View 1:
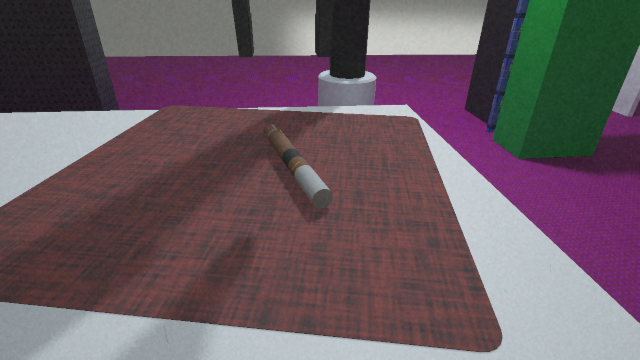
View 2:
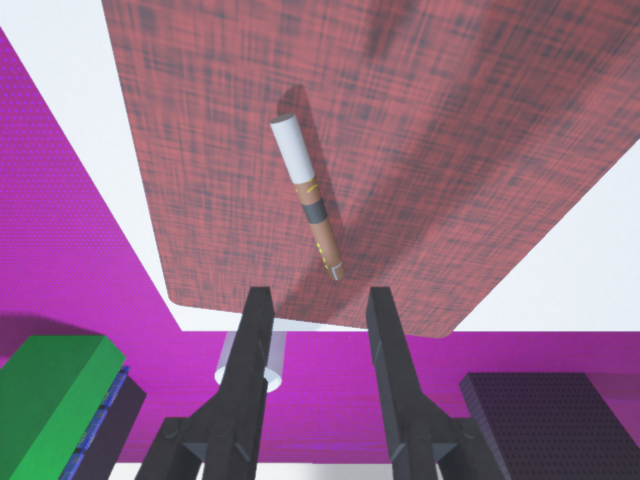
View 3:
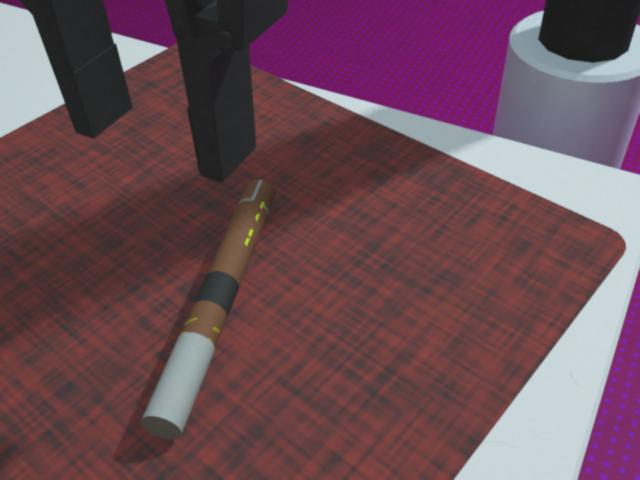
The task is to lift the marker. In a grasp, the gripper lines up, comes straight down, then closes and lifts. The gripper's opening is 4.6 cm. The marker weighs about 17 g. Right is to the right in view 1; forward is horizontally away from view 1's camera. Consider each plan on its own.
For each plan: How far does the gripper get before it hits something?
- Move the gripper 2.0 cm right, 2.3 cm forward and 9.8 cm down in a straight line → About 8.6 cm
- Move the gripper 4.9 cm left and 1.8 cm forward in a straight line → All the way
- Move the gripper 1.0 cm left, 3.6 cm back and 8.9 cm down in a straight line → About 8.9 cm
